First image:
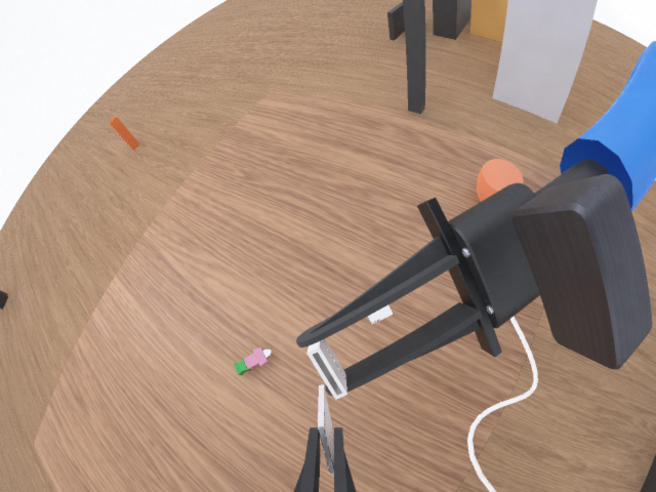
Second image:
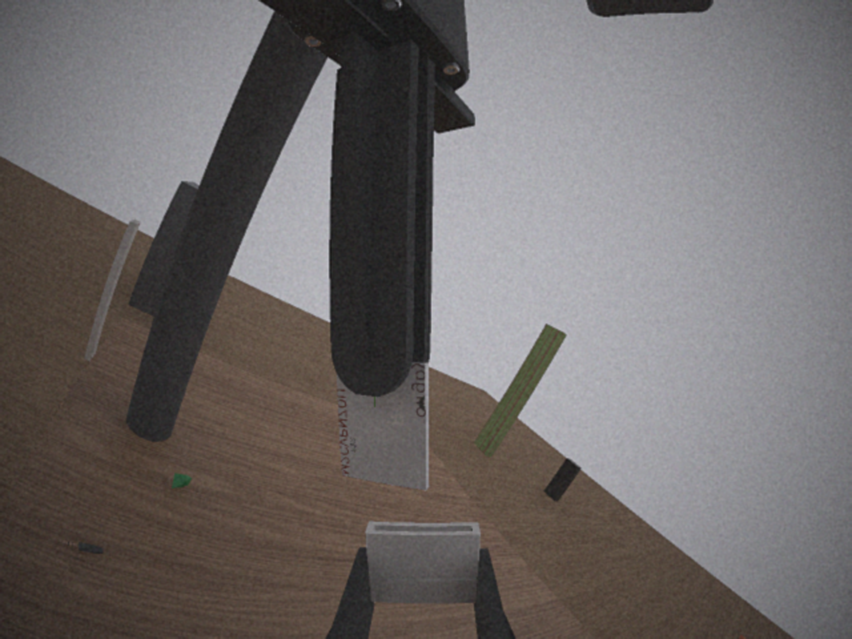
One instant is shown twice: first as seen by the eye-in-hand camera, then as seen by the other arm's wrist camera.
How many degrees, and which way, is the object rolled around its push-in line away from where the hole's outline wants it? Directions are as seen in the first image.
18° clockwise.
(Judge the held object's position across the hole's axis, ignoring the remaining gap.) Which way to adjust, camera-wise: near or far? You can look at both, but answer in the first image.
Near.
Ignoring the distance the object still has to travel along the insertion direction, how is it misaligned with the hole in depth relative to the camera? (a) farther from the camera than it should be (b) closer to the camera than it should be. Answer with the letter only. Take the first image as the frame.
a
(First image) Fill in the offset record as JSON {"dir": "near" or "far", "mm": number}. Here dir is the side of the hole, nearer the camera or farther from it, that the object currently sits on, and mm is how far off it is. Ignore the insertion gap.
{"dir": "far", "mm": 11.9}
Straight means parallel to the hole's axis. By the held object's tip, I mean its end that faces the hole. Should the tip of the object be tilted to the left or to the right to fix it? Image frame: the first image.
The tip should be tilted to the right.
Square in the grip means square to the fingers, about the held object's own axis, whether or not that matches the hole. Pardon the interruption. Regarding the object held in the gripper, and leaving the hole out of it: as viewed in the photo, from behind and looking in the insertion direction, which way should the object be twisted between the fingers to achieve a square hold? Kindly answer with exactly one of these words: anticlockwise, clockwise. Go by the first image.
clockwise
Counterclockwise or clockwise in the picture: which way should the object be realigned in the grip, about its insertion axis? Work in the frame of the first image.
clockwise
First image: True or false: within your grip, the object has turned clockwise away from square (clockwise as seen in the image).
False
